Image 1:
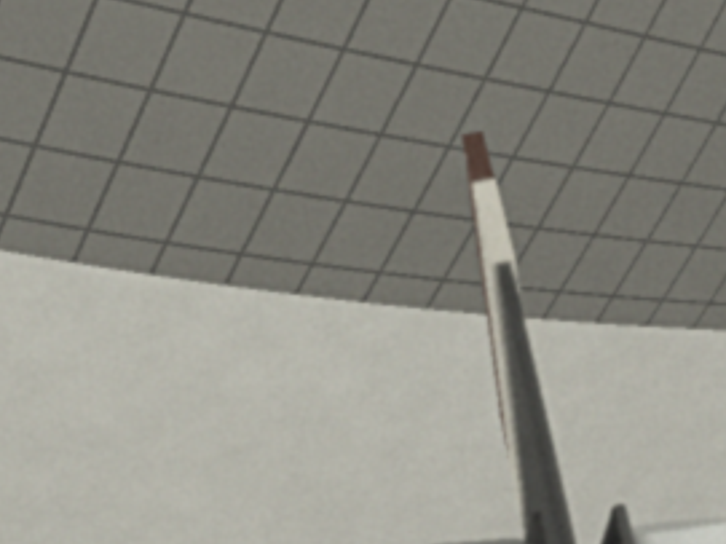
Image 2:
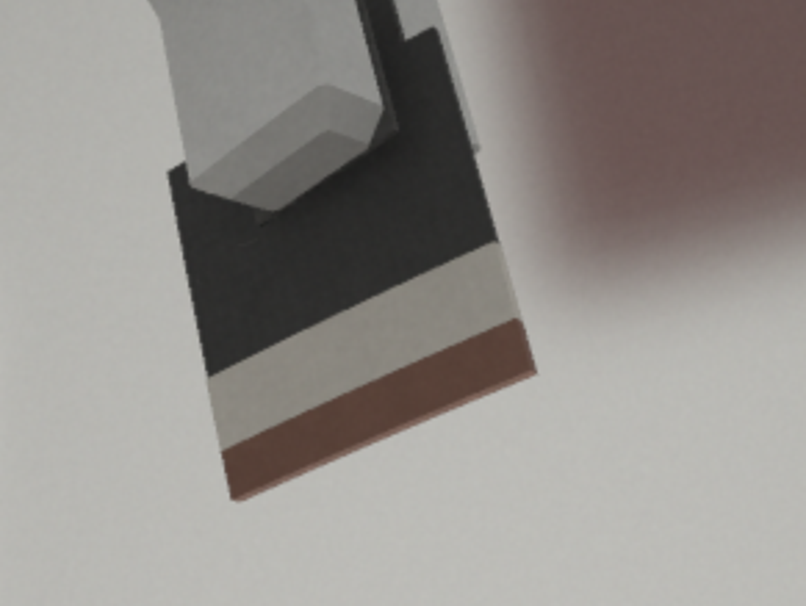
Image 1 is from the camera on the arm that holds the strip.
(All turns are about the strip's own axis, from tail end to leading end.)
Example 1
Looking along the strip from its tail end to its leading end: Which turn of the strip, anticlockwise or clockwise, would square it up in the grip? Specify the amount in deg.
12 deg clockwise
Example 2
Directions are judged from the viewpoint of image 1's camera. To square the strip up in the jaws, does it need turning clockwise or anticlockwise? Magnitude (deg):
12 deg clockwise
